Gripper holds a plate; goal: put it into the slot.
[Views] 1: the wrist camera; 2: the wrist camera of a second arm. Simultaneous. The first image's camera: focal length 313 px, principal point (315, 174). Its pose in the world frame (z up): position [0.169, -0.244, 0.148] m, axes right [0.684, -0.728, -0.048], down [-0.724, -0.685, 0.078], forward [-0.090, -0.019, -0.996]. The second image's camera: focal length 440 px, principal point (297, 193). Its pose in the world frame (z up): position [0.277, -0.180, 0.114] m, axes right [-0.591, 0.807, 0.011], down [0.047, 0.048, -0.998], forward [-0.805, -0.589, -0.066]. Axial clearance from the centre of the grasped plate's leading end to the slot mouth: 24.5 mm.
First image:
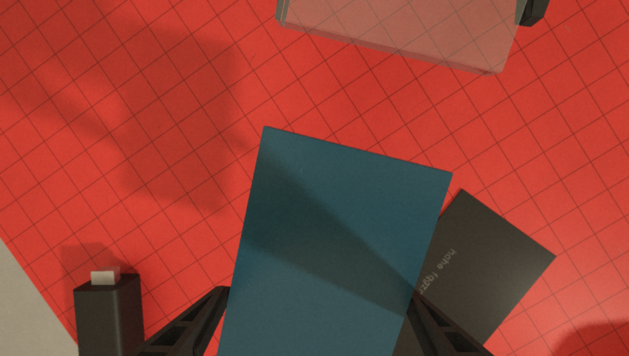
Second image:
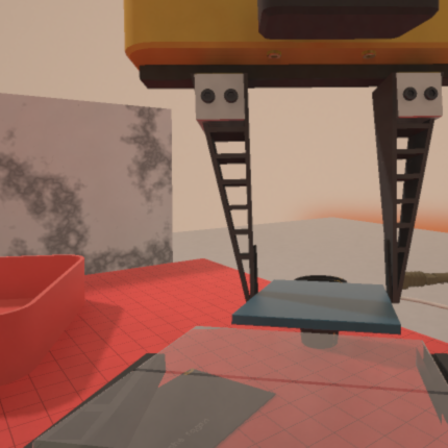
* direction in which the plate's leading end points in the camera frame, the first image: [0.23, -0.95, -0.20]
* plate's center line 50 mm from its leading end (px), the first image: (311, 318)
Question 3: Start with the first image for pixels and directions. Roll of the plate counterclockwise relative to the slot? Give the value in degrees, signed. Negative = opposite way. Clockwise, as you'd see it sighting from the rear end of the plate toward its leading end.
0.0
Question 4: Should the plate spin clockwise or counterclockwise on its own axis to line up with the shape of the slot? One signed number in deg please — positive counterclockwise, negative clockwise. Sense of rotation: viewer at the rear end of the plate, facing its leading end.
0.0
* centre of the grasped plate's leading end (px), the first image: (357, 148)
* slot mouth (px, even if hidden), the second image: (305, 348)
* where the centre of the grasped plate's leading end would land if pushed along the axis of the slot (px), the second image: (305, 350)
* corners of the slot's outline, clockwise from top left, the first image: (280, 21), (492, 72), (484, 74), (284, 26)
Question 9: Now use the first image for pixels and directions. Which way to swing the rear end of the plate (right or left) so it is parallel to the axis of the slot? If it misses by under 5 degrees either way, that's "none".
none
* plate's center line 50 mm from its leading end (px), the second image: (324, 293)
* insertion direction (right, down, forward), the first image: [0.24, -0.95, -0.20]
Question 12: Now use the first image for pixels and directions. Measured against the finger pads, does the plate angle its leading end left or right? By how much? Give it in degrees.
right, 12.7 degrees
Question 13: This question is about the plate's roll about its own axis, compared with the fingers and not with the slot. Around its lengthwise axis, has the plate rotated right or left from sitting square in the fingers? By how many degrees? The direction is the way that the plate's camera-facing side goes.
left, 4.0 degrees
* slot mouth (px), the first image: (384, 48)
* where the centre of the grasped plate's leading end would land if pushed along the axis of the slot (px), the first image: (384, 49)
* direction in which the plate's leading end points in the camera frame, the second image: [-0.12, -0.05, -0.99]
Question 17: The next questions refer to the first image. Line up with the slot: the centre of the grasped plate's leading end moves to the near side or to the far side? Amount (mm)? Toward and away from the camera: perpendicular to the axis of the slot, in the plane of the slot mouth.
near side, 0.5 mm
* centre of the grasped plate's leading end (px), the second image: (314, 324)
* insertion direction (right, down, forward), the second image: [-0.12, -0.05, -0.99]
